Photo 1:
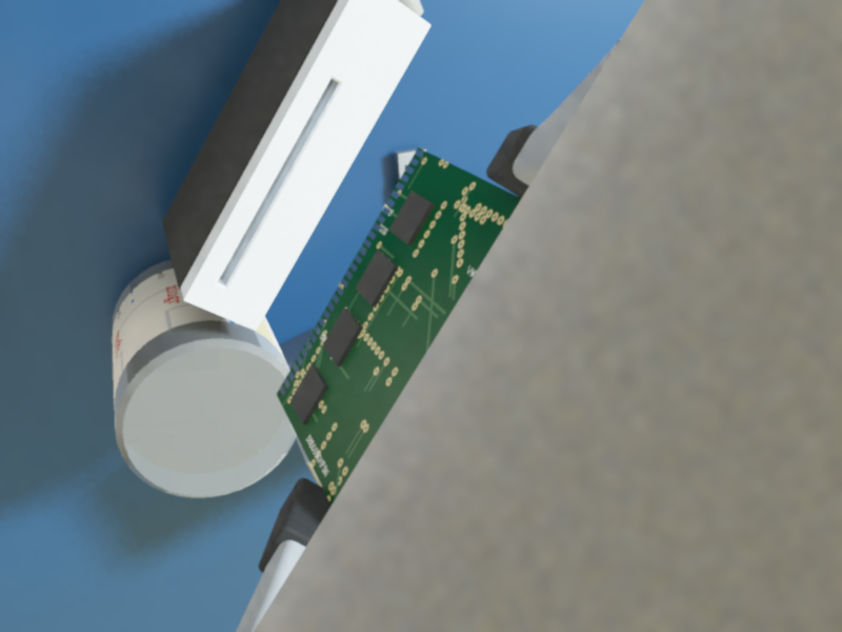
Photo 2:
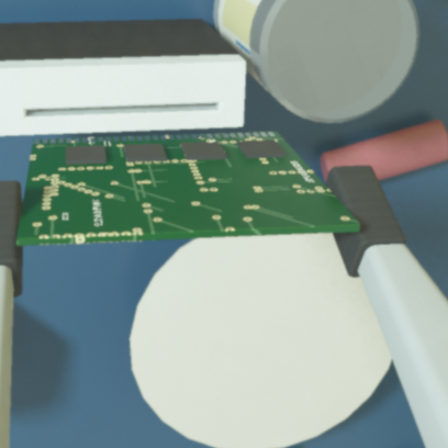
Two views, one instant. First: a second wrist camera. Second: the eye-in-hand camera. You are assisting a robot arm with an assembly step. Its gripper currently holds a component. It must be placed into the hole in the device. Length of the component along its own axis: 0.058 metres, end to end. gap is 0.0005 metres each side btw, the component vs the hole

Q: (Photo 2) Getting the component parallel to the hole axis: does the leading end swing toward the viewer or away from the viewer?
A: toward

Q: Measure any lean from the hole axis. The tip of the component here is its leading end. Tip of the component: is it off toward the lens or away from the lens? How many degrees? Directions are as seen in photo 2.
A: Away from the lens, 2°

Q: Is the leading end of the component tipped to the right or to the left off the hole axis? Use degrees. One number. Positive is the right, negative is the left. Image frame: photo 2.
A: +1

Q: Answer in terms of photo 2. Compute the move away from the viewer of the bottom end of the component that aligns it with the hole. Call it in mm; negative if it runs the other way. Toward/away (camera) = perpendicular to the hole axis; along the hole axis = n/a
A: +7

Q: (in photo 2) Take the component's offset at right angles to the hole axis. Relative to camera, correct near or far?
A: Far

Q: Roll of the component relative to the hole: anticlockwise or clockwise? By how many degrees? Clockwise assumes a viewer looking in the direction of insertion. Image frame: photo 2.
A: 0°
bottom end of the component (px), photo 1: (348, 275)
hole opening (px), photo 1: (277, 185)
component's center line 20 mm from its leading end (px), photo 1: (378, 308)
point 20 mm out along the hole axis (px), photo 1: (292, 204)
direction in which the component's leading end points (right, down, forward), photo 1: [-0.39, -0.37, 0.85]
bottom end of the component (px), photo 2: (156, 138)
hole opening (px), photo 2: (123, 110)
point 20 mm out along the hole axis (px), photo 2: (129, 129)
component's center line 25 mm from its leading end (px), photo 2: (168, 171)
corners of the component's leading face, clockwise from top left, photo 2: (37, 138), (272, 131), (272, 137), (37, 144)
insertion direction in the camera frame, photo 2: [-0.10, -0.31, 0.94]
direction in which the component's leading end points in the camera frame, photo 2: [-0.08, -0.29, 0.95]
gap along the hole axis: 52 mm
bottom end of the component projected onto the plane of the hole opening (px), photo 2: (135, 85)
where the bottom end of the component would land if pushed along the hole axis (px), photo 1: (296, 211)

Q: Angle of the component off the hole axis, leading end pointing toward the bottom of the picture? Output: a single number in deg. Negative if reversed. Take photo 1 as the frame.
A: 0

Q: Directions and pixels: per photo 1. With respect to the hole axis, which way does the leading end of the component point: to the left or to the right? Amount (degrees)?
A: 2° left
